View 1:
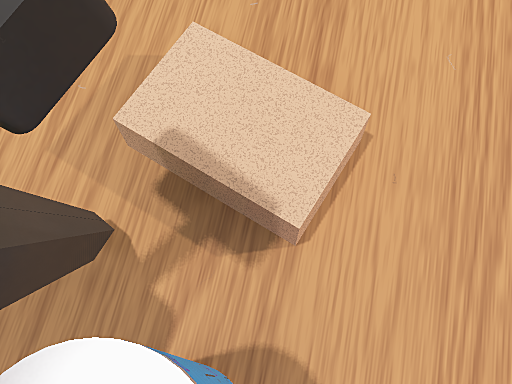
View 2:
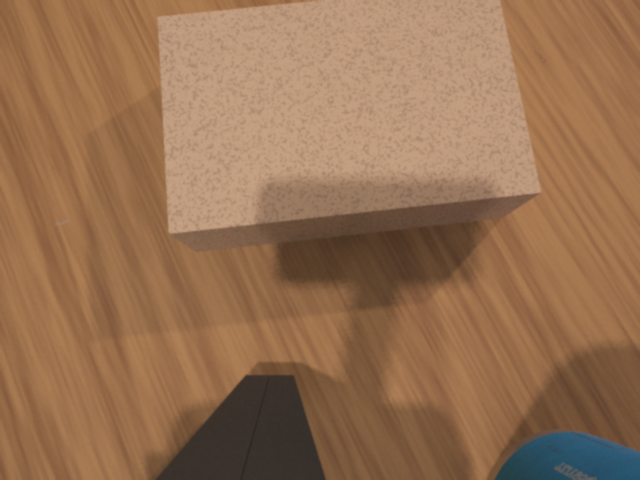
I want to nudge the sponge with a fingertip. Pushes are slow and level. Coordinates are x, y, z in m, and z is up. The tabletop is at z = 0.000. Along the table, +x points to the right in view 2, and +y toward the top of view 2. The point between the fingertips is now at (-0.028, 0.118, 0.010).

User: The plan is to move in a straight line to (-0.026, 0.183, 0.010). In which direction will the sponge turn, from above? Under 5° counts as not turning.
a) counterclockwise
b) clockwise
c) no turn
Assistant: b
